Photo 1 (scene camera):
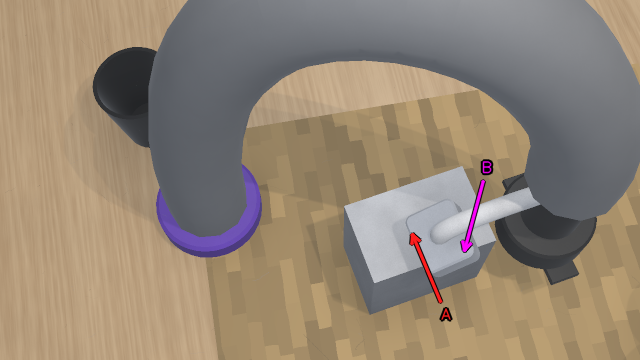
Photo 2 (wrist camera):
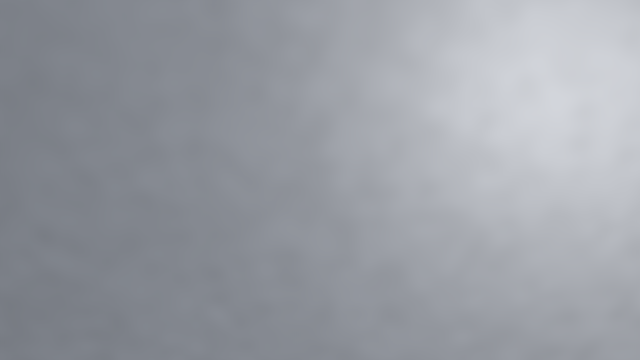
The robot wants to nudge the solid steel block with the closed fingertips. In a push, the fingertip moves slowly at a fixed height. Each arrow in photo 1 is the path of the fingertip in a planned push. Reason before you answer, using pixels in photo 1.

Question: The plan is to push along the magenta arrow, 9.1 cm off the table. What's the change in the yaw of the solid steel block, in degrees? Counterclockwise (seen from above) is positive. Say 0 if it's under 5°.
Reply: Center of mass: (414, 243)
Path: (483, 181) to (464, 250)
Looking along the push, its line passes 3.7 cm left of the center of mass.
Pushing on the left turns it clockwise.
Answer: -25
